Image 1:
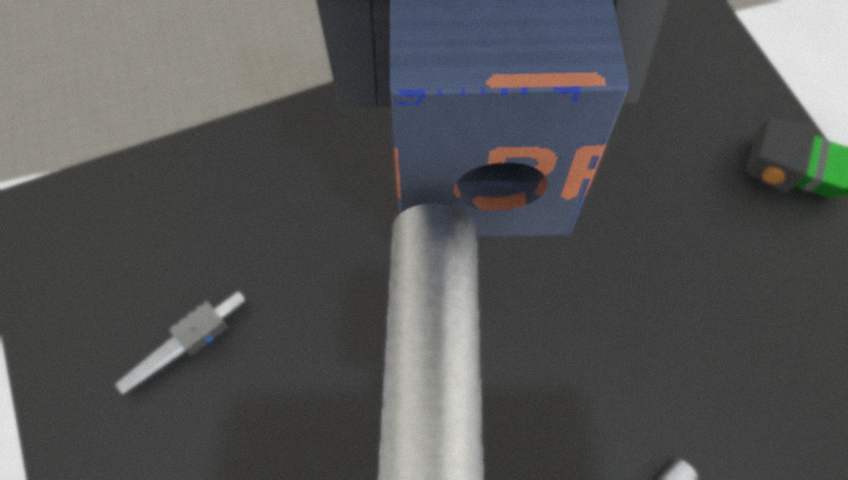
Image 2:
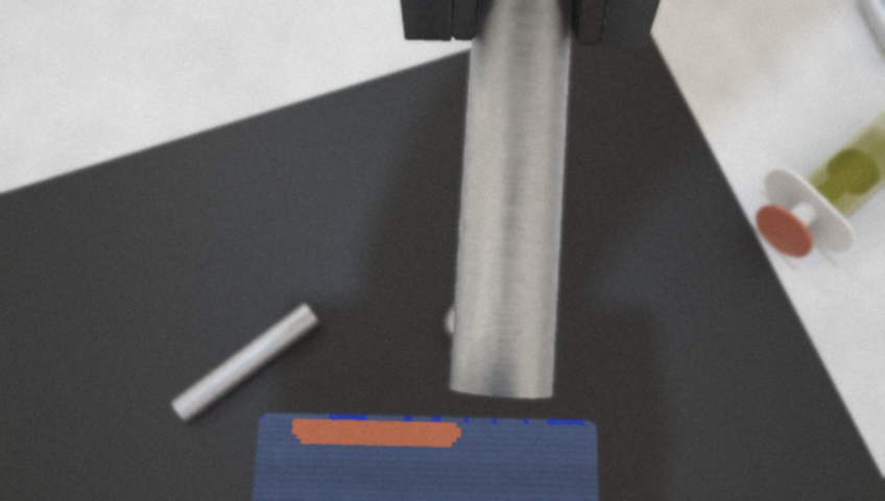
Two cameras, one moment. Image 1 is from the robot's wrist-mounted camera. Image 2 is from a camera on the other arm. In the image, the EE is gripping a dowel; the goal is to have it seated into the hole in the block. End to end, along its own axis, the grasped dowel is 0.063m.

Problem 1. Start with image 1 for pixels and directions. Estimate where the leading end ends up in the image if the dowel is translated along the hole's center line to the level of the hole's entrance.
[433, 208]
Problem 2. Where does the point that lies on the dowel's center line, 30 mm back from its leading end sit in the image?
[431, 462]
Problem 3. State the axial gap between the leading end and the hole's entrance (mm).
3.1 mm
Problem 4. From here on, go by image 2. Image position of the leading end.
[500, 391]
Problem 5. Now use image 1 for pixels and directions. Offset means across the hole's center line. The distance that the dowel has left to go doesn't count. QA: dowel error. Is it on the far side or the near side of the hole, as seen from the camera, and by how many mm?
Far side, 4.2 mm
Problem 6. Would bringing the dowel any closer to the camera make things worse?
No
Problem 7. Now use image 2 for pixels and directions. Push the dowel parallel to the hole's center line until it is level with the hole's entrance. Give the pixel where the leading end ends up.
[500, 421]
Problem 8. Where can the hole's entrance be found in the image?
[419, 419]
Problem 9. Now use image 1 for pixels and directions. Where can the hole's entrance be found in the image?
[500, 188]
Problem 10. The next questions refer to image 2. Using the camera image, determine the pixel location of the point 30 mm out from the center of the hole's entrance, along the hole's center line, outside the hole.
[428, 132]
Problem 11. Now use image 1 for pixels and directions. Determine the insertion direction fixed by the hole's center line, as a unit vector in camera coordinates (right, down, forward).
[-0.02, -0.89, 0.45]
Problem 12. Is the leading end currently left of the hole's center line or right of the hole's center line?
Left
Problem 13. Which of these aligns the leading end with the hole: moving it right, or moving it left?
Right
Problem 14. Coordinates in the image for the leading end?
[434, 229]
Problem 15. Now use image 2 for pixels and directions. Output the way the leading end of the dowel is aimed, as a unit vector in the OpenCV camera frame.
[-0.07, 0.99, -0.09]
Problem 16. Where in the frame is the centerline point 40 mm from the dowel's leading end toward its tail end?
[521, 25]
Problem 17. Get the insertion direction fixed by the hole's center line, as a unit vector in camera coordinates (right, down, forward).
[-0.02, 0.97, -0.24]
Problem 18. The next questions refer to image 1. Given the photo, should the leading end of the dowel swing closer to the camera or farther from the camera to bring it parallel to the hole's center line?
Closer
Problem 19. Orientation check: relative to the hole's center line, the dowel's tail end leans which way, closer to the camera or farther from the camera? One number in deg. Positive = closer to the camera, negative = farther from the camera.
9
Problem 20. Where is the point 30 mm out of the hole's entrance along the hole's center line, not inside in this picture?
[521, 432]
